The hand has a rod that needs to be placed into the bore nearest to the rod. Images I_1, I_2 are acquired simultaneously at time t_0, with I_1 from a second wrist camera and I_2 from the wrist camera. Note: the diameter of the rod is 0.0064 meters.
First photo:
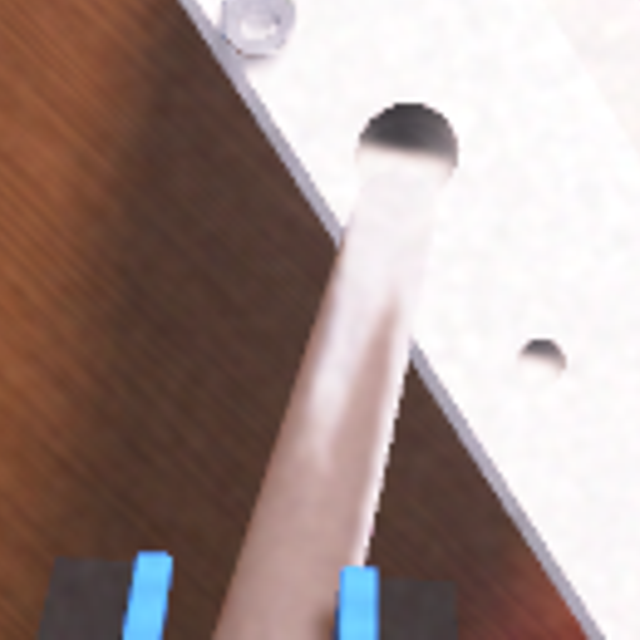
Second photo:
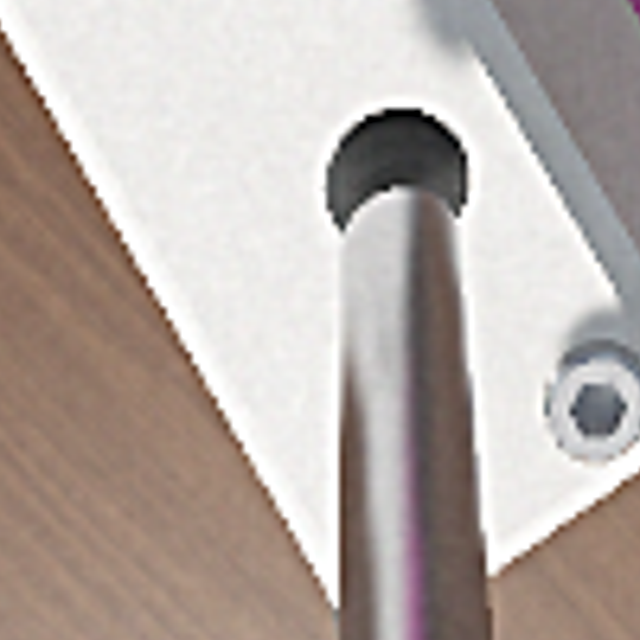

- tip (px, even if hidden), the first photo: (395, 211)
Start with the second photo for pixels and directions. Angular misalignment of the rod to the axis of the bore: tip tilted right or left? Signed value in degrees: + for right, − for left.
-9
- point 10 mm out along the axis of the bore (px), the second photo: (378, 253)
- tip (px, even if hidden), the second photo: (400, 239)
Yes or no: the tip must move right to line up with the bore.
no
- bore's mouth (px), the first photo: (407, 153)
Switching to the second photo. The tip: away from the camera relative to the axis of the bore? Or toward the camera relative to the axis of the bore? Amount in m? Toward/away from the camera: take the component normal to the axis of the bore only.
0.0001 m away
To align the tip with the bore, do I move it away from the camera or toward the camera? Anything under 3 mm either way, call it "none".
none
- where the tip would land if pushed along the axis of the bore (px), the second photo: (413, 187)
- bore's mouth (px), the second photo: (397, 182)
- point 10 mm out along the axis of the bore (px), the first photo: (407, 236)
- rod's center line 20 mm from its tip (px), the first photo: (356, 357)
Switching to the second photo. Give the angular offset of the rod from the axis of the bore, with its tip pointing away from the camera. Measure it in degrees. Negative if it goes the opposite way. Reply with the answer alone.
-8
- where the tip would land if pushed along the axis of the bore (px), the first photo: (395, 150)
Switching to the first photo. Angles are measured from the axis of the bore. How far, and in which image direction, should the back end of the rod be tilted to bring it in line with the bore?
7° to the right
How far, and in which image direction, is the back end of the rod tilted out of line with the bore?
7° to the left
